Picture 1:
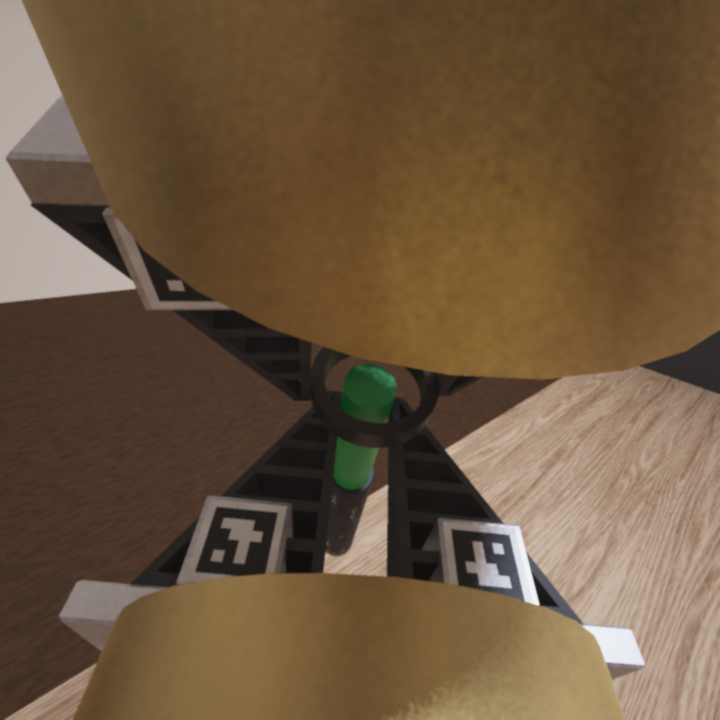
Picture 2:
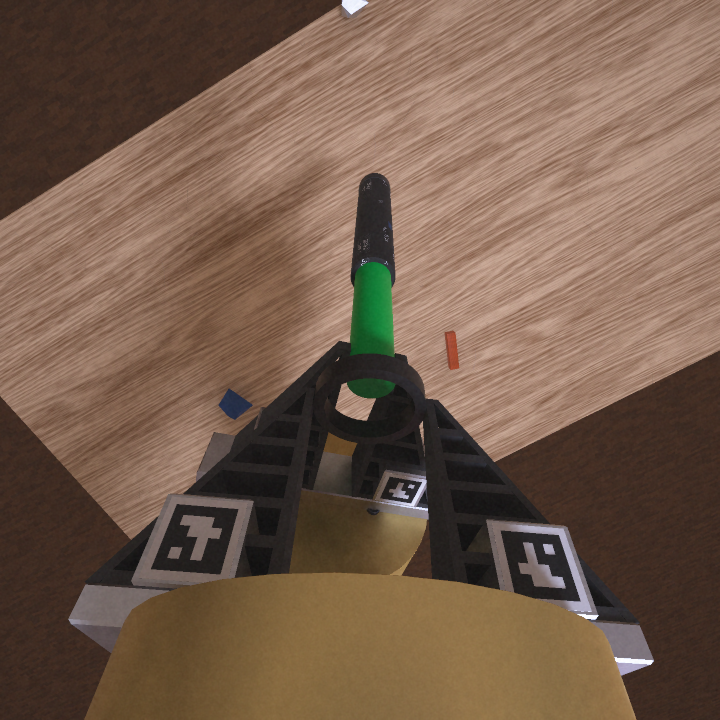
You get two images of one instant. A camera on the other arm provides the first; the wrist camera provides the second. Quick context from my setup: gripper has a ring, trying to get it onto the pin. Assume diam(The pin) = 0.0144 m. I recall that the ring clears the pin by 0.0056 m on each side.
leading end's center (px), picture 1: (372, 391)
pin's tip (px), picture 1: (370, 385)
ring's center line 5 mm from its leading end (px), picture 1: (374, 381)
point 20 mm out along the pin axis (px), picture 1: (380, 336)
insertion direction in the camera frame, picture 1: [-0.10, 0.61, 0.78]
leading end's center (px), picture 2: (369, 393)
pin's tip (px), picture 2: (371, 382)
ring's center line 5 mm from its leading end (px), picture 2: (369, 406)
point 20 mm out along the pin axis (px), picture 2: (370, 437)
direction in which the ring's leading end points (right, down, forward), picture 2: [0.03, -0.67, 0.74]
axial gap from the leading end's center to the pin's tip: 1.6 mm
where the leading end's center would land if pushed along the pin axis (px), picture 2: (369, 389)
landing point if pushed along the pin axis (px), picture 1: (371, 395)

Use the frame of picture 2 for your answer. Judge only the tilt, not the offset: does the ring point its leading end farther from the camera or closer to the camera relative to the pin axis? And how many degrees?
0°

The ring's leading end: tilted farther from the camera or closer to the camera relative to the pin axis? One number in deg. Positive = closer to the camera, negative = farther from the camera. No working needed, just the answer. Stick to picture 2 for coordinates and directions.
0

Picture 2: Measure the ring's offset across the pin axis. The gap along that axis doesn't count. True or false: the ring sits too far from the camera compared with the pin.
True

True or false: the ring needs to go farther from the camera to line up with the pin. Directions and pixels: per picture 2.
False
